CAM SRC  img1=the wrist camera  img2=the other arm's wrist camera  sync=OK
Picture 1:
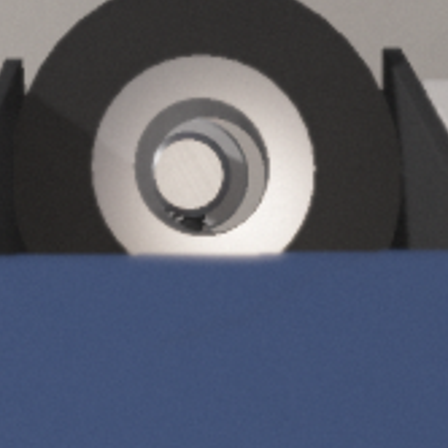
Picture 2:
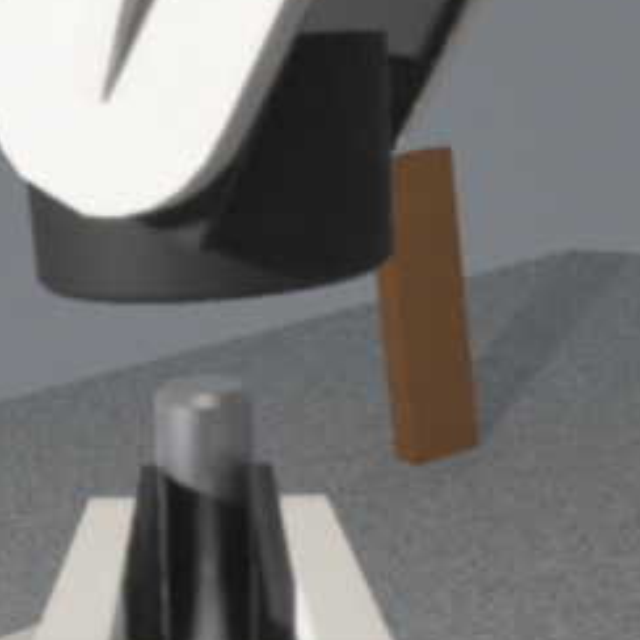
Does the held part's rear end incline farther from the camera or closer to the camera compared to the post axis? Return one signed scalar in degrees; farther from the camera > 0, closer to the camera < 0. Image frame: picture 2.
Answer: -1

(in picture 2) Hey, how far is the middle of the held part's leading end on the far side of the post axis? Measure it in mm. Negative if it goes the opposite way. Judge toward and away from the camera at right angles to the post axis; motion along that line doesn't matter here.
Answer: +1.8

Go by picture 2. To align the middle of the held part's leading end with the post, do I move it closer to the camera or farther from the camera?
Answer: Closer

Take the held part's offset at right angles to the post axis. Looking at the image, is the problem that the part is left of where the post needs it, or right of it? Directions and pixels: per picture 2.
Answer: It's right of it.

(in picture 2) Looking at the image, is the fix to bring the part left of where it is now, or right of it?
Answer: The fix is to bring it left.

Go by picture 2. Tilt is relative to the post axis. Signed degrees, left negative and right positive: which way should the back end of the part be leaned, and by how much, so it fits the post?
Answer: +3°

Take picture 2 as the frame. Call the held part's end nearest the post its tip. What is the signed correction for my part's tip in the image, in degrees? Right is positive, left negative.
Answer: -3°
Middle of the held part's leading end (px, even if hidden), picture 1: (208, 174)
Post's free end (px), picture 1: (188, 174)
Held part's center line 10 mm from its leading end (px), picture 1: (205, 170)
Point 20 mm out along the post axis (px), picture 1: (185, 174)
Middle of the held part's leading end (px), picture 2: (212, 270)
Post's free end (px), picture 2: (203, 384)
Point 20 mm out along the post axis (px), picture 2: (198, 170)
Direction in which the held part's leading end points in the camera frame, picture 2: [0.09, 0.97, 0.24]
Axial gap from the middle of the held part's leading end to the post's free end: 10.6 mm
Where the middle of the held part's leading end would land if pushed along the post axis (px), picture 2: (214, 379)
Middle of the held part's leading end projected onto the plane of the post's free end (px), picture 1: (207, 174)
